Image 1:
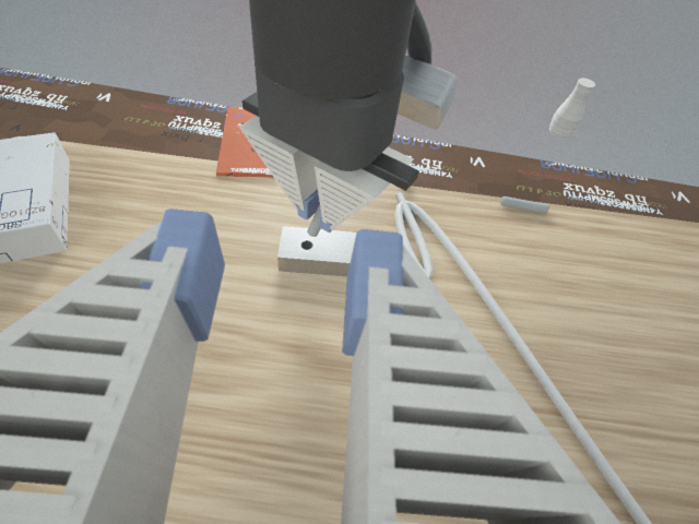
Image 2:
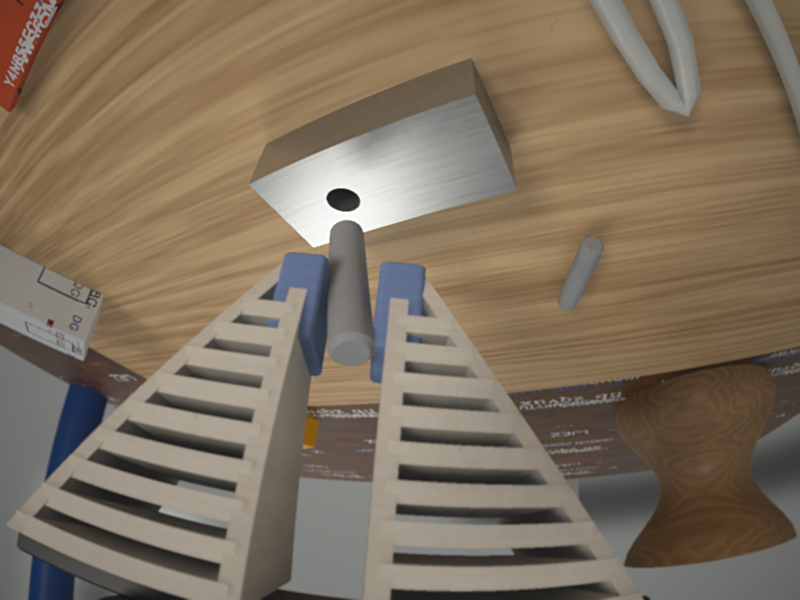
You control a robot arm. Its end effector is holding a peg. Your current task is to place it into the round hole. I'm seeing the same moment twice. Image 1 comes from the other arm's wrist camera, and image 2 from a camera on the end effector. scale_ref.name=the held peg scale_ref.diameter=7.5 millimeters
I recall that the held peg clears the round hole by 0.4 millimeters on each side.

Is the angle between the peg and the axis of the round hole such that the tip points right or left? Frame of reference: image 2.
left

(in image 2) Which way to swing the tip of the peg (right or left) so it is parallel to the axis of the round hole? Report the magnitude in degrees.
6 degrees right

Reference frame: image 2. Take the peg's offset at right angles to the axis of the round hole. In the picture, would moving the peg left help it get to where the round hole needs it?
Yes

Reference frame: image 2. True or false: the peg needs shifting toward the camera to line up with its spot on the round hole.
False

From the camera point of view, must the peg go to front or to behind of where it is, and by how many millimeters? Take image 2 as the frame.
To behind, 2 mm

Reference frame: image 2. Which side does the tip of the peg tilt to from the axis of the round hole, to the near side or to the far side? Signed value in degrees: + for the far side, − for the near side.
21

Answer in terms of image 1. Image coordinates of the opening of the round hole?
[306, 245]

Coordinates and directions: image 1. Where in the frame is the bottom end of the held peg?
[311, 234]

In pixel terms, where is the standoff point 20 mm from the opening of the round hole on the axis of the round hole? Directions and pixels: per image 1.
[307, 224]

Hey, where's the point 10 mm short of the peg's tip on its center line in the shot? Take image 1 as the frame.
[317, 222]

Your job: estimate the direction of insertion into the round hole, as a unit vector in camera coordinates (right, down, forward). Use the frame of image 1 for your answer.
[-0.06, 0.61, 0.79]

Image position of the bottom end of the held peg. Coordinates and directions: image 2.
[346, 232]

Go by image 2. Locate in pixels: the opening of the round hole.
[343, 200]

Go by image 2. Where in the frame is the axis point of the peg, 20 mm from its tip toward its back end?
[348, 289]

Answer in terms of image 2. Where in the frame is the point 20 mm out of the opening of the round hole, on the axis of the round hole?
[328, 269]

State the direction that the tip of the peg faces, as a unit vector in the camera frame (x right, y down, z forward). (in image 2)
[-0.13, -0.63, 0.76]

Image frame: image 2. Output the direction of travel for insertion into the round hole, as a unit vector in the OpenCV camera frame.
[0.07, -0.85, 0.51]

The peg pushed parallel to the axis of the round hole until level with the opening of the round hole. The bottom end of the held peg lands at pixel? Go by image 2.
[353, 195]

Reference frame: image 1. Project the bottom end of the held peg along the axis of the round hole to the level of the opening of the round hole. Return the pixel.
[311, 245]

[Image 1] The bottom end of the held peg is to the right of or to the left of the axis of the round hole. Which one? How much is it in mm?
3 mm right
